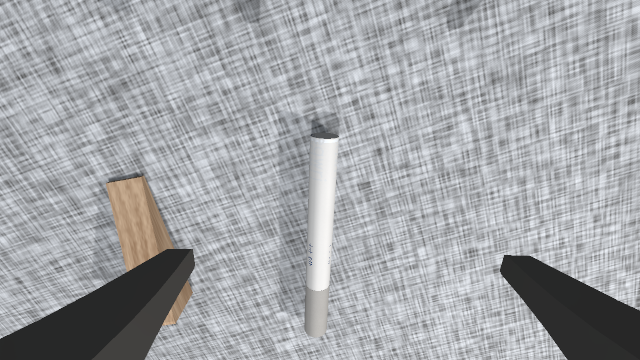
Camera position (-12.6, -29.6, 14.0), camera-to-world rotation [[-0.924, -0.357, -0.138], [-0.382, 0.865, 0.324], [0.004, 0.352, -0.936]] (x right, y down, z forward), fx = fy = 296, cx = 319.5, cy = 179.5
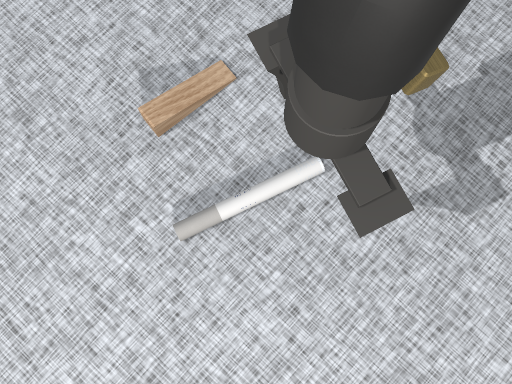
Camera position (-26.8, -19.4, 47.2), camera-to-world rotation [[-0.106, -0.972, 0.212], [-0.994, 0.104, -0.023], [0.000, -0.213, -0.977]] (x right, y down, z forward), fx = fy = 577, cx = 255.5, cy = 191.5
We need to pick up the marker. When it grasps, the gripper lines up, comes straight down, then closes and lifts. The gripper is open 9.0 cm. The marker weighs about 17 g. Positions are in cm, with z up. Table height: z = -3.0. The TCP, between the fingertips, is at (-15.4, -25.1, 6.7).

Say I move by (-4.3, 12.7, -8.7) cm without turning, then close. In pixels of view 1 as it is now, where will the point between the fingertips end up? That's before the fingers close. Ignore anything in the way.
(318, 342)

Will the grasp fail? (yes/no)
yes

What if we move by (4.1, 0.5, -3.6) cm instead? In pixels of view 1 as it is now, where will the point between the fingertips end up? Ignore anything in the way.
(239, 179)

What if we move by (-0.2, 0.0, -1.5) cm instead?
(349, 235)

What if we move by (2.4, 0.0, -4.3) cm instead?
(286, 178)

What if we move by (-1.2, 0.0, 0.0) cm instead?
(387, 273)

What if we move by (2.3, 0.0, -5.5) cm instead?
(291, 170)

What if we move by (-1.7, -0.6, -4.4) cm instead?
(379, 200)
